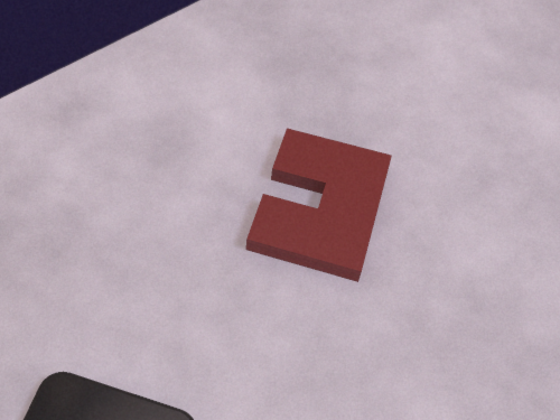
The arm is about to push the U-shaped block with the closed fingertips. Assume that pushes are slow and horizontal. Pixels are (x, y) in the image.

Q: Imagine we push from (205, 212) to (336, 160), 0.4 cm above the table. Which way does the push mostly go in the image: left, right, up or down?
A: right

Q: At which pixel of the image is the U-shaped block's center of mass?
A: (324, 202)

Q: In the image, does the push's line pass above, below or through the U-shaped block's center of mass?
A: Above it

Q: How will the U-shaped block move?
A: It slides, and turns clockwise by about 40° (seen from above).
